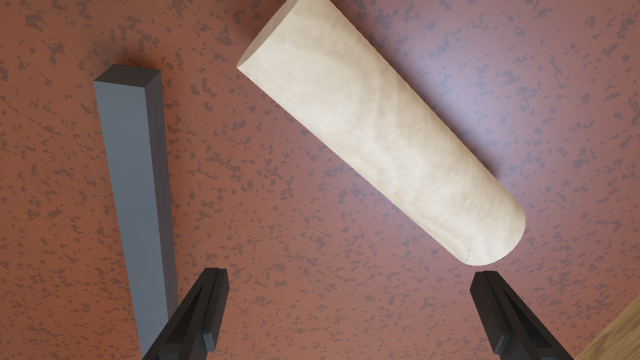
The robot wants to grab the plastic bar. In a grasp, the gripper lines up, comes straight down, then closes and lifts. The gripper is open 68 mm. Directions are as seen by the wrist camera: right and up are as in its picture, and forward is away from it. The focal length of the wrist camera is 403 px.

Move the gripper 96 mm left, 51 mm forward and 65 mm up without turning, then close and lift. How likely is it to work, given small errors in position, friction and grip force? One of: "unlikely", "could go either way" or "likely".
likely

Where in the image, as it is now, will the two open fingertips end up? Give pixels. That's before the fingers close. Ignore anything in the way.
(19, 86) and (187, 89)

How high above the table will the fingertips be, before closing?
9 mm
